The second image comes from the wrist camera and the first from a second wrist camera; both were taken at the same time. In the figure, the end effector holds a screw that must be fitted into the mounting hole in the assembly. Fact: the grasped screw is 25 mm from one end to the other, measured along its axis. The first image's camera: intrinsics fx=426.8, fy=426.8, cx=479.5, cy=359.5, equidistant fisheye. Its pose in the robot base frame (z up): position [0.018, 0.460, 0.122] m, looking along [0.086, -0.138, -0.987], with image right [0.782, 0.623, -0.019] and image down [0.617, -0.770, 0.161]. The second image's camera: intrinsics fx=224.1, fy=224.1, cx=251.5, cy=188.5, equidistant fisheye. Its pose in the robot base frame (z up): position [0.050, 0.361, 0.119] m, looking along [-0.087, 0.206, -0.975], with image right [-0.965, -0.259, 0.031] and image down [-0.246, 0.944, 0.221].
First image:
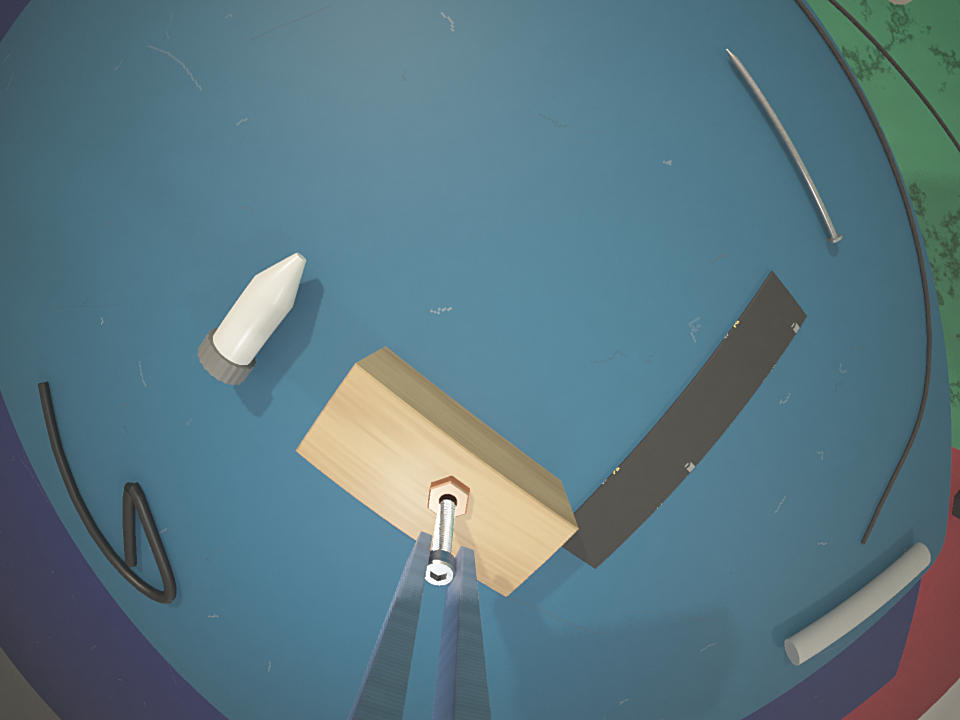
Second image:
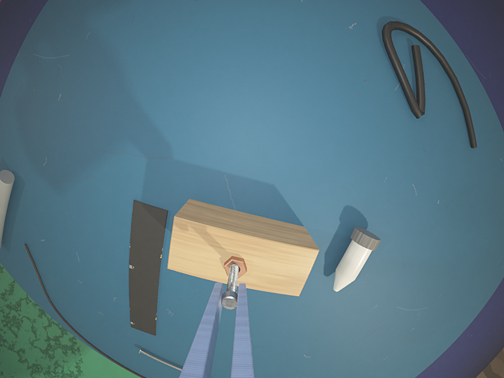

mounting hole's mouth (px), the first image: (447, 501)
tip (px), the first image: (447, 506)
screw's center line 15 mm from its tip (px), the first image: (442, 543)
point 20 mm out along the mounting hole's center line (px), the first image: (438, 550)
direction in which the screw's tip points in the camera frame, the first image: [0.00, -0.20, 0.98]
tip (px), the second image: (234, 267)
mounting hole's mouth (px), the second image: (235, 269)
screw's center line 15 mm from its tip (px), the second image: (231, 287)
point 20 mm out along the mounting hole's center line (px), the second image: (233, 298)
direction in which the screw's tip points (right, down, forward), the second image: [0.00, -0.20, 0.98]
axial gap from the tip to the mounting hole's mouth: 0.2 mm
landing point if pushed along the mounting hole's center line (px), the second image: (234, 267)
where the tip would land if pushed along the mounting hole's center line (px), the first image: (447, 505)

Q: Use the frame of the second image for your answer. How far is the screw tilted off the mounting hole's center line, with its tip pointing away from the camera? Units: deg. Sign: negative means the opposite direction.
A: 1.3

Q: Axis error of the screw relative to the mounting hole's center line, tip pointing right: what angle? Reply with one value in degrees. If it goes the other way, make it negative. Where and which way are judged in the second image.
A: 1.9

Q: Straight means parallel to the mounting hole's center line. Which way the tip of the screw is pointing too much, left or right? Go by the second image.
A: It points too much to the right.

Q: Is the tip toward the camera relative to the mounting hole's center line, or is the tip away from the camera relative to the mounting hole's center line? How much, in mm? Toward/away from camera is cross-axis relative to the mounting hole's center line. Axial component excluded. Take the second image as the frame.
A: 1.0 mm toward
